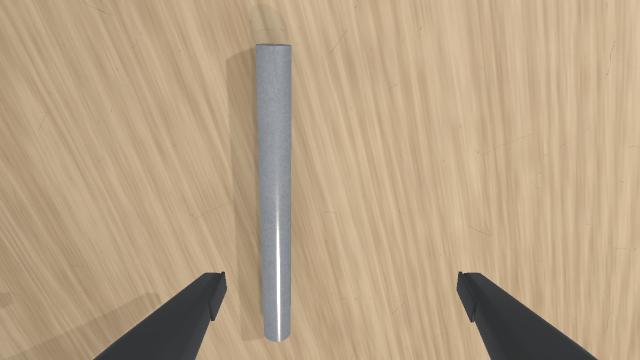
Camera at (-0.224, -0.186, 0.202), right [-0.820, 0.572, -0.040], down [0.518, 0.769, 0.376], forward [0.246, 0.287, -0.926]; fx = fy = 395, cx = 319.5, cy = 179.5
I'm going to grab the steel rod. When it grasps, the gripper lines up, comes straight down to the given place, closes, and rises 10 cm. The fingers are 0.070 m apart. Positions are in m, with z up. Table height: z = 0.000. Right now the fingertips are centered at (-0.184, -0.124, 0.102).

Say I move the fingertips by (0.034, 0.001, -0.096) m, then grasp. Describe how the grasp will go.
It's held firmly, and lifts cleanly.

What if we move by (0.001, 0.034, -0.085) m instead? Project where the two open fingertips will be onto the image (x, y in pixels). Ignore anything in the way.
(306, 227) and (440, 226)

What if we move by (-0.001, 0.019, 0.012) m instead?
(258, 348) and (502, 350)

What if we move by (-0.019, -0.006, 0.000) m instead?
(263, 235) and (509, 234)

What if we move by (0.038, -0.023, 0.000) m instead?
(85, 284) and (307, 284)

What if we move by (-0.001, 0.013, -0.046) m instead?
(275, 233) and (443, 232)

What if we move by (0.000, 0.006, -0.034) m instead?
(258, 239) and (440, 238)
